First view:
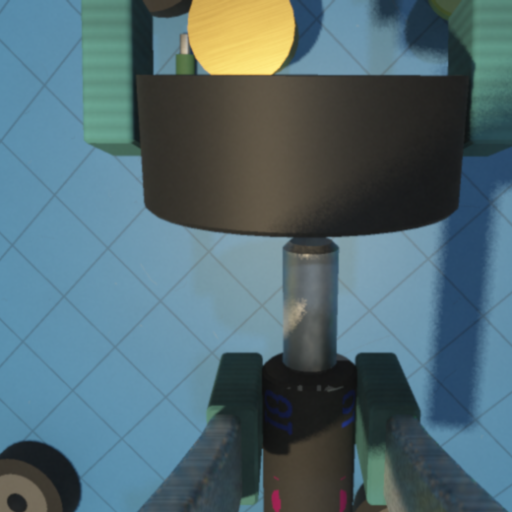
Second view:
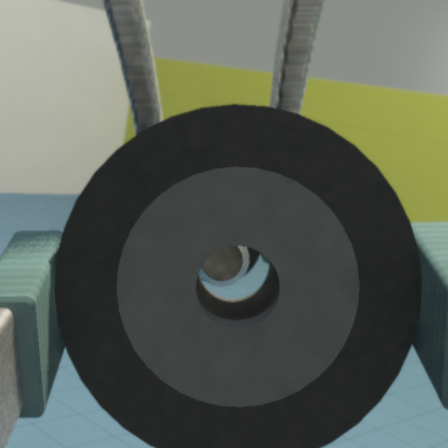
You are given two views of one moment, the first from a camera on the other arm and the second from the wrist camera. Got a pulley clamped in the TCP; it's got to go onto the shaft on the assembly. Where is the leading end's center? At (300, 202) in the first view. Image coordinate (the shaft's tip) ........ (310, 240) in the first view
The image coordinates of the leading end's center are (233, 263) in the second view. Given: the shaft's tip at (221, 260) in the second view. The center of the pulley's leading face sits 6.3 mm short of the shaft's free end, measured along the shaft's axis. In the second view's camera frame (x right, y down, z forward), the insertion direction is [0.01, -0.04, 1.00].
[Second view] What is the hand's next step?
Shift the pulley 1.7 mm left. Then slide it straight on.
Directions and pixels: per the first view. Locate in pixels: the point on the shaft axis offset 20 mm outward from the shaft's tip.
(312, 114)
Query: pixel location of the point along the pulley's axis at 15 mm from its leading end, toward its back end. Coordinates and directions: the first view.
(301, 106)
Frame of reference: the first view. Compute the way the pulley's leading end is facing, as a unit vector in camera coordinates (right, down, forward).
[0.00, 0.95, 0.30]
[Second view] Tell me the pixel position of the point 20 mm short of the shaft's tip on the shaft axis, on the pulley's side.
(224, 282)
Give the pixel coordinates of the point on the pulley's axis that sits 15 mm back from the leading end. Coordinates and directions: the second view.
(236, 281)
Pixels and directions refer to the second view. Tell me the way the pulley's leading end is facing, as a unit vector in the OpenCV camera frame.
[0.01, -0.04, 1.00]
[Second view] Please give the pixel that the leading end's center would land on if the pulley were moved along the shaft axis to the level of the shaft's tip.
(231, 257)
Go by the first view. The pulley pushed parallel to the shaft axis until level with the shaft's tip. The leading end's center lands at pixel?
(300, 241)
